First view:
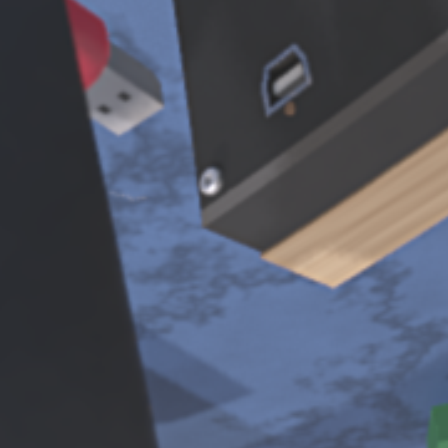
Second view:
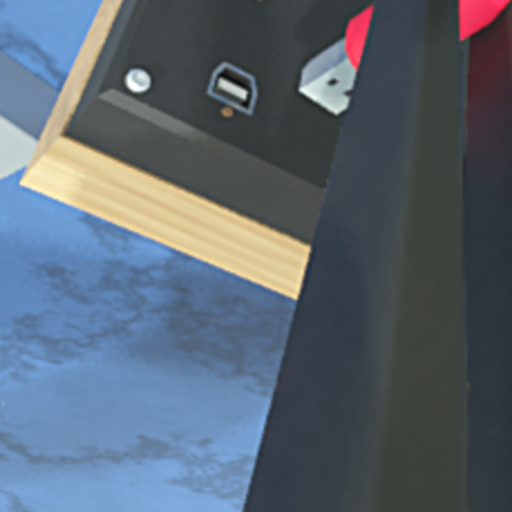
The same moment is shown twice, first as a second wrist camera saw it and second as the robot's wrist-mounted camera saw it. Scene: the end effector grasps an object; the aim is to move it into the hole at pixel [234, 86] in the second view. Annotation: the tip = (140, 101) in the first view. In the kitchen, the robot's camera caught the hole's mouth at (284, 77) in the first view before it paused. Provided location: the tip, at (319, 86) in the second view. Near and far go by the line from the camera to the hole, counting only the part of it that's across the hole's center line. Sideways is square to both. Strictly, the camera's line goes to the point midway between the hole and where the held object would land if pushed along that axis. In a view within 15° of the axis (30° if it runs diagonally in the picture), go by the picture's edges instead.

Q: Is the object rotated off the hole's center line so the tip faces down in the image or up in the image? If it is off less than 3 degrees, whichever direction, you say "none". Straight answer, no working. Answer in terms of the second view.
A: Up

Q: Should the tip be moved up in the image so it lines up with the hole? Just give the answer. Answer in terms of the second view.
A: Yes

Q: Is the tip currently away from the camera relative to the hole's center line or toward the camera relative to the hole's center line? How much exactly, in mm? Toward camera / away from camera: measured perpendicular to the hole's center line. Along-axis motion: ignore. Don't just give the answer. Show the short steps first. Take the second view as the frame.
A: The second view: tip at (319, 86), hole at (234, 86)
The first view: tip at (140, 101), hole at (284, 77)
Let g be the gap along the axis, d the offset away from the second view's camera, and s the offset downward in the second view
s ≈ 10.8 mm
In the second view it looks 9.6 mm out along the axis: 0.69 g + 0.72 d - 0.03 s = 9.6
In the first view it looks 12.1 mm across the axis (down is positive): -0.87 d - 0.49 s = 12.1
Solving: g = 35.2 mm, d = -20.0 mm
Final answer: Toward, 20.0 mm

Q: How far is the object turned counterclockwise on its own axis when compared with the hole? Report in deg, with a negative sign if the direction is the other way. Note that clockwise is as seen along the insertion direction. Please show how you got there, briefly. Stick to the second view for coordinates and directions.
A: Across its tip, its midline runs from (301, 74) to (337, 97)
Matched to the hole, that would run from (301, 73) to (337, 98)
So it's rolled about 1° counterclockwise
Final answer: +1
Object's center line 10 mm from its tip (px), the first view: (90, 67)
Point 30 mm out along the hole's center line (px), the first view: (147, 3)
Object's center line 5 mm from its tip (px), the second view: (340, 72)
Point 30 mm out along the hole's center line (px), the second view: (315, 4)
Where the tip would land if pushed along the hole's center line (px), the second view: (215, 182)
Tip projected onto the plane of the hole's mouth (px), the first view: (314, 185)

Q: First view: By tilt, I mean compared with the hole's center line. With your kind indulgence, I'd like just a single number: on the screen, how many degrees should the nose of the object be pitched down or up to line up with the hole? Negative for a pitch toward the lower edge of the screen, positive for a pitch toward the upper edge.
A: +7°
